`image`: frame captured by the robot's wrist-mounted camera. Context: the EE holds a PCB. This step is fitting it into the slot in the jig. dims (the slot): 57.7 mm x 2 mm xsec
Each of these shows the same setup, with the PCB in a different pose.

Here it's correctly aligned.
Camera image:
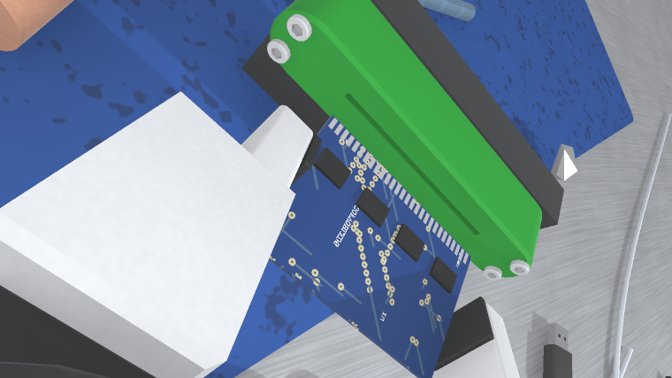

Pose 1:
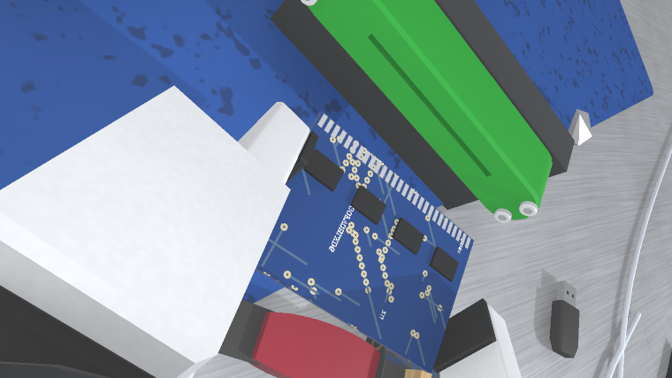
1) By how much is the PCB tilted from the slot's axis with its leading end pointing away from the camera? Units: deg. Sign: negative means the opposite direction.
-6
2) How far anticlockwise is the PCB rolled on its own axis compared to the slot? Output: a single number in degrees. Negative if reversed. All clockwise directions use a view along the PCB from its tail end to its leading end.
0
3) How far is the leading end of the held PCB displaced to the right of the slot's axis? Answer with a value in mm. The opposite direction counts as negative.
+2.5
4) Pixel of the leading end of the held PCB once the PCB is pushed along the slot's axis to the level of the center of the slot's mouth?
(442, 113)
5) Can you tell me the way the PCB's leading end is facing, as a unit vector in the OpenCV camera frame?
[0.36, -0.82, 0.44]
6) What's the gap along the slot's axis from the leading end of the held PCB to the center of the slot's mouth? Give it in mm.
30.4 mm

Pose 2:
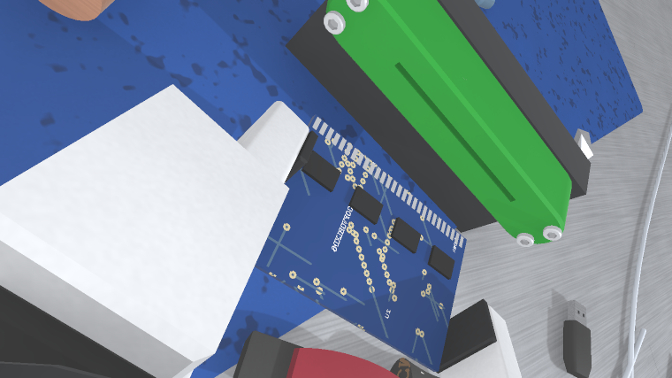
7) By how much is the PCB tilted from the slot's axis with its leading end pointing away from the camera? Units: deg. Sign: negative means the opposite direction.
-4
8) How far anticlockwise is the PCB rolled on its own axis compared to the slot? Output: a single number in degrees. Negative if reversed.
0
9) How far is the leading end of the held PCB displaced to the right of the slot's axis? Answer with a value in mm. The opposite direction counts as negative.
-10.2
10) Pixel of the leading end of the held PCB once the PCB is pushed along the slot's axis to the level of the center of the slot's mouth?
(428, 125)
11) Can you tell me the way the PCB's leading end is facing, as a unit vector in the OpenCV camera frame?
[0.28, -0.80, 0.52]
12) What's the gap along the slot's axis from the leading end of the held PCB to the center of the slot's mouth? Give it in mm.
26.6 mm

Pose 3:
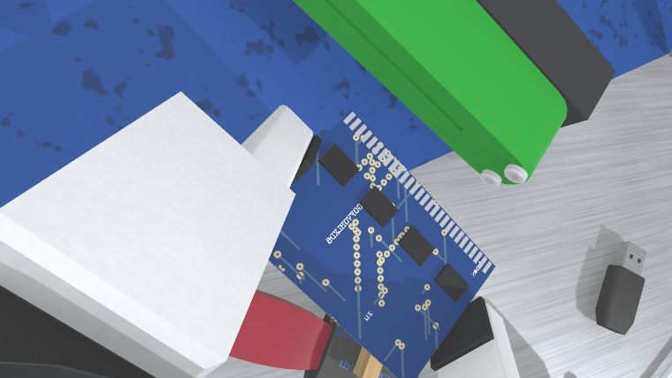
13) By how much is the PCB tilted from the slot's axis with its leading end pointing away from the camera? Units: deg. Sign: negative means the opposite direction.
+5
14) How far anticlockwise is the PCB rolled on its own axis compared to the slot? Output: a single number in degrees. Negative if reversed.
+1
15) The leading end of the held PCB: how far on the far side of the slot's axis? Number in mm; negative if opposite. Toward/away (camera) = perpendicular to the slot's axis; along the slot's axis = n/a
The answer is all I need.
+14.8
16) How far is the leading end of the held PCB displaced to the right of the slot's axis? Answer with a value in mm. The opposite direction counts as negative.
+30.7
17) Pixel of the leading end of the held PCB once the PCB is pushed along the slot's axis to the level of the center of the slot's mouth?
(456, 147)
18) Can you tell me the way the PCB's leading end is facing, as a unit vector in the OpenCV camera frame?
[0.62, -0.71, 0.33]
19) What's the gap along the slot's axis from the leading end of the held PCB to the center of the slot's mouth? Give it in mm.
15.6 mm

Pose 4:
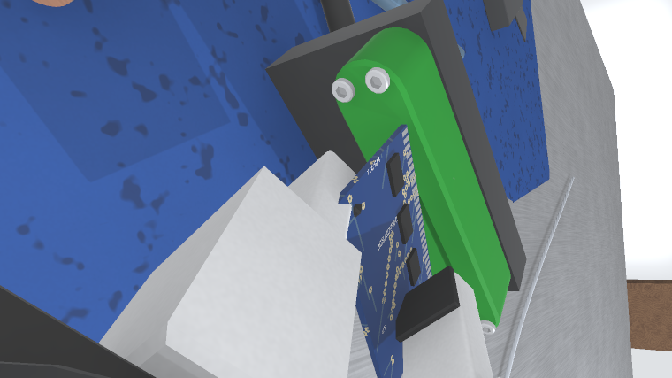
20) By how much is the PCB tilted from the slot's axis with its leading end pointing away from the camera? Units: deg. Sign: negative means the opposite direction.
+8
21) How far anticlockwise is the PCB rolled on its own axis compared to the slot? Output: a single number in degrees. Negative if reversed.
-11
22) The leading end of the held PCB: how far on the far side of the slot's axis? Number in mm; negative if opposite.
-6.0
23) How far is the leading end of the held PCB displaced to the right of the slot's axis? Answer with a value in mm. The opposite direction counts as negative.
-4.1
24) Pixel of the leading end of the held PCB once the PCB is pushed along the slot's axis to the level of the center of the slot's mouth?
(425, 210)
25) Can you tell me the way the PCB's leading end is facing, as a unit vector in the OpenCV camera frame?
[0.38, -0.55, 0.74]
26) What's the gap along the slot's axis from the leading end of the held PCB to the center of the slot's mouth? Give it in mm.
4.2 mm

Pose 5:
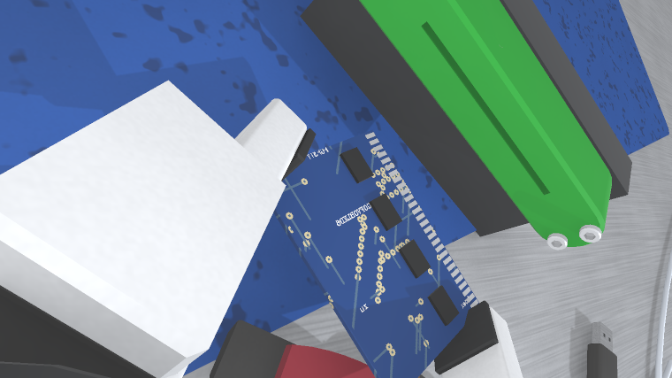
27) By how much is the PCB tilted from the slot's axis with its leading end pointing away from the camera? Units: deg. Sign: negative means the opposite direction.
+11
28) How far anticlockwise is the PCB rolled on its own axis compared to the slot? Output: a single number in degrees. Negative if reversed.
+7
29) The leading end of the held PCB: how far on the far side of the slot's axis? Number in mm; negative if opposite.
+23.8
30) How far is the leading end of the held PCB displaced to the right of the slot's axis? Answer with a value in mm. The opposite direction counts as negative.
-2.5
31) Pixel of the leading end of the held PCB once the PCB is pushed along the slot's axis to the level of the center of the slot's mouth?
(451, 171)
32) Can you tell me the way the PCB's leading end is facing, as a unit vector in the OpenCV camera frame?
[0.62, -0.38, 0.68]
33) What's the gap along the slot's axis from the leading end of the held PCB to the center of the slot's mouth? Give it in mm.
21.8 mm

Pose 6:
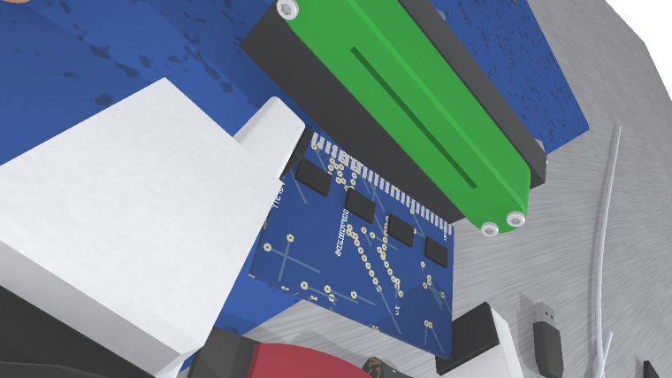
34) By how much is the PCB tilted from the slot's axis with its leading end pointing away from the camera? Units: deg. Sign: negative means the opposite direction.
-8
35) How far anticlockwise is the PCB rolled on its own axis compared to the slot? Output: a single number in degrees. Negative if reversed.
0
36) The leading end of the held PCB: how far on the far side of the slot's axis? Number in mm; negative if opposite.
+3.4
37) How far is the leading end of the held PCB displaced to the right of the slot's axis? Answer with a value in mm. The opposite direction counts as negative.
-2.4
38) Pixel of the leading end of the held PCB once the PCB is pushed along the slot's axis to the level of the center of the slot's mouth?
(407, 129)
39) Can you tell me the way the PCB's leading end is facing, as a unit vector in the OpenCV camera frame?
[0.11, -0.83, 0.54]
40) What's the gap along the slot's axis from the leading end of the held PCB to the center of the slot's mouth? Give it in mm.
25.4 mm

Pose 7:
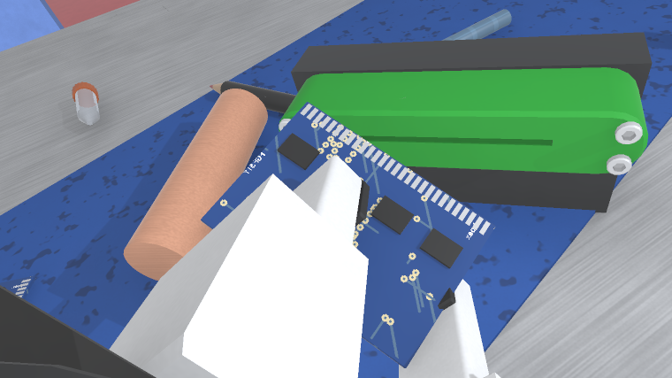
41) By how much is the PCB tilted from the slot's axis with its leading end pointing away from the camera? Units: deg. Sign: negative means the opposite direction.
-19
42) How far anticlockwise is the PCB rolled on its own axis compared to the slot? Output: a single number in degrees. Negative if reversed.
-23
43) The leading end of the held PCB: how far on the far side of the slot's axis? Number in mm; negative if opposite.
-4.2
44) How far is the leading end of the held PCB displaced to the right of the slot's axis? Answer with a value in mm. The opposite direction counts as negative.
-10.1
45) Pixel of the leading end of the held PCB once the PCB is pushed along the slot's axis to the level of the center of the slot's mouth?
(413, 119)
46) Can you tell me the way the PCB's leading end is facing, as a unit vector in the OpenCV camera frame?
[0.57, -0.77, 0.31]
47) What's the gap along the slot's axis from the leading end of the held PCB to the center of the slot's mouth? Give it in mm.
18.4 mm
